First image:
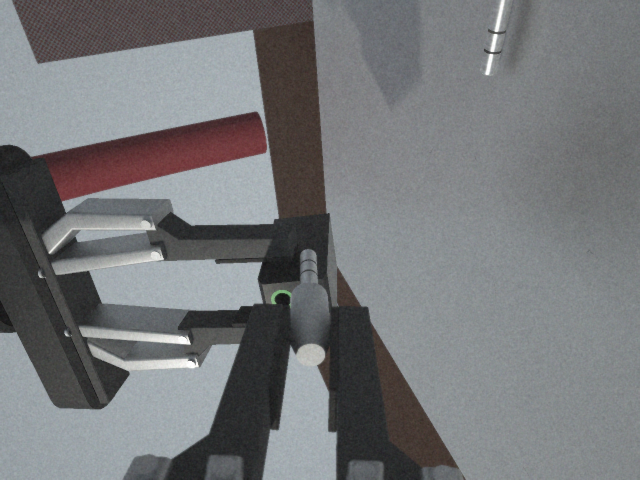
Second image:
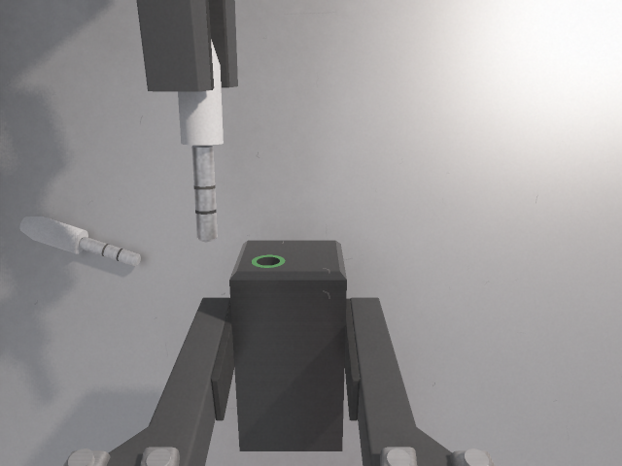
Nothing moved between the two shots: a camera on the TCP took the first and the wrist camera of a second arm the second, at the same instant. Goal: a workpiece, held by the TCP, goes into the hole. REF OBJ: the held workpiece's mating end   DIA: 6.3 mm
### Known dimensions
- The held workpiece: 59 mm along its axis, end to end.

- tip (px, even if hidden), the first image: x=308, y=255
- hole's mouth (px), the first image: x=282, y=299
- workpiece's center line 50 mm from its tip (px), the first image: x=310, y=335
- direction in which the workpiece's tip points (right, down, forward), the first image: [-0.03, -0.45, 0.89]
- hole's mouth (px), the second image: x=268, y=261
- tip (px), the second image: x=207, y=240
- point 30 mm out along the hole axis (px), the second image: x=265, y=158
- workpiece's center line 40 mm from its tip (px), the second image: x=200, y=108
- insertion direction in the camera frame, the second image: [0.00, 0.95, 0.33]
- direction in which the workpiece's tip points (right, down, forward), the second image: [-0.01, 0.97, 0.26]
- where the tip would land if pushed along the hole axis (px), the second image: x=207, y=244
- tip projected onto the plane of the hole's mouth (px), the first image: x=308, y=253

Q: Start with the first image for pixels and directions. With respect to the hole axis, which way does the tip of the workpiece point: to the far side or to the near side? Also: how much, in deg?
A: far side, 1°

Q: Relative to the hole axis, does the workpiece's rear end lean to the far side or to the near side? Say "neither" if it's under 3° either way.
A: neither

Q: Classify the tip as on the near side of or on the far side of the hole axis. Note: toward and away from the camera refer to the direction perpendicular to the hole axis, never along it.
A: near side

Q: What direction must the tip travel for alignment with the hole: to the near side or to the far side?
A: far side

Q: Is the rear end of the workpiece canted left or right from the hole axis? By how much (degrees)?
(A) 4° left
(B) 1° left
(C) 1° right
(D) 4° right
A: D

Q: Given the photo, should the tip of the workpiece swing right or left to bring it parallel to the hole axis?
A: right

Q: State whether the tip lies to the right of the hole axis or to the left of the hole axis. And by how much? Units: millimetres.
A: right, 7.3 mm

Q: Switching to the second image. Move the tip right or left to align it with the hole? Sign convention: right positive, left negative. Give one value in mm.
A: 17.8

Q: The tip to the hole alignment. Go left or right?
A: right
